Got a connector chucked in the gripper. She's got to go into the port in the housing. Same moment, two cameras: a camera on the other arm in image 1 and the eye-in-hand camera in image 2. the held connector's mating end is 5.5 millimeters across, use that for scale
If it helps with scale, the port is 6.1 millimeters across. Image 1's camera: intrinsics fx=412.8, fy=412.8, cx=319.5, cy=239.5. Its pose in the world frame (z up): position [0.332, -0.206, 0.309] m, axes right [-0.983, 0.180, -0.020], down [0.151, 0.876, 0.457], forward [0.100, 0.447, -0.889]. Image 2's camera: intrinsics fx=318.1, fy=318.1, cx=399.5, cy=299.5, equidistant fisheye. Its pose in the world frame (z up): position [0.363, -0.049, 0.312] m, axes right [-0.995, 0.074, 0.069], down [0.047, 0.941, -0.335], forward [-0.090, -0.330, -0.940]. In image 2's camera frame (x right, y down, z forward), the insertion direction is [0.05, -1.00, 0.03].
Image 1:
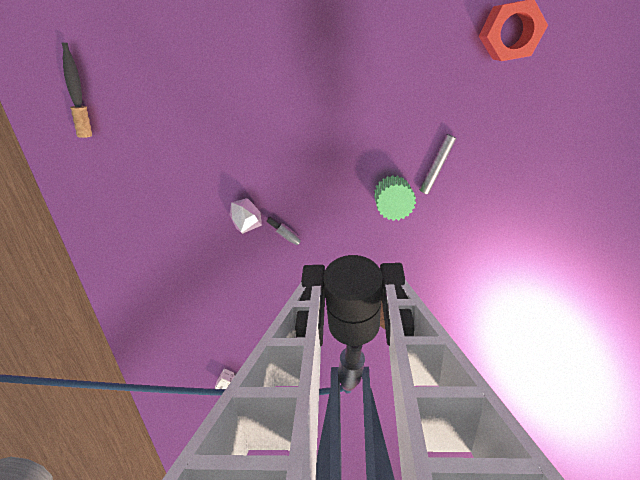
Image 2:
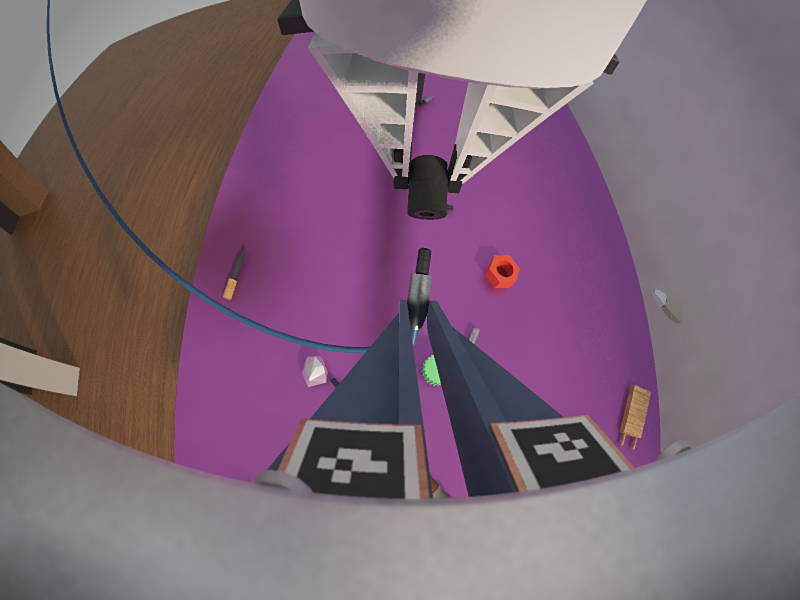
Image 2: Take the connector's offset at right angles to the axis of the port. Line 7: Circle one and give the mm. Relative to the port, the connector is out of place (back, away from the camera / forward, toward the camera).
Back, away from the camera, 1.1 mm
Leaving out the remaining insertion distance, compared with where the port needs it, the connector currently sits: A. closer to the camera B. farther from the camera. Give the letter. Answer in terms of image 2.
B
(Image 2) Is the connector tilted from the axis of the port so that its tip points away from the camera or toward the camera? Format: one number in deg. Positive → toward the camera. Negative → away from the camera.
+1
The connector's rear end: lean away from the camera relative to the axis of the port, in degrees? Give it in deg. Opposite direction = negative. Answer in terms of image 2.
+1
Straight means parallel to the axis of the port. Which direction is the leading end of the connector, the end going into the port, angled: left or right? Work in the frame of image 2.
right
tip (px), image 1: (354, 343)
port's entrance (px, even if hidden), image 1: (354, 323)
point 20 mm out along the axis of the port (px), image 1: (354, 354)
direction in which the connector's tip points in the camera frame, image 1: [0.01, -0.68, -0.74]
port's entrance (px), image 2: (427, 214)
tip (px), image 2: (425, 248)
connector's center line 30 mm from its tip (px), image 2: (414, 322)
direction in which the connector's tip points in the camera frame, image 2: [0.14, -0.99, -0.01]
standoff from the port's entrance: 14.3 mm
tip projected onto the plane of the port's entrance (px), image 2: (426, 215)
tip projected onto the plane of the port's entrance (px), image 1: (353, 319)
